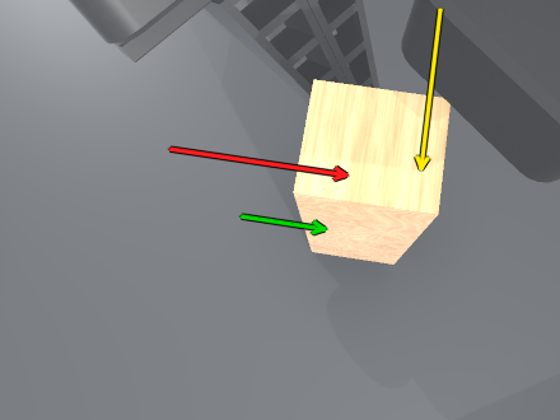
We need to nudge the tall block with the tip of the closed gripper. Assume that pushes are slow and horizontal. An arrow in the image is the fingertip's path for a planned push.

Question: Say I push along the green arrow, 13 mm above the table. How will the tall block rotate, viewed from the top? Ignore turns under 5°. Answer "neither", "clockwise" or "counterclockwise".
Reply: counterclockwise
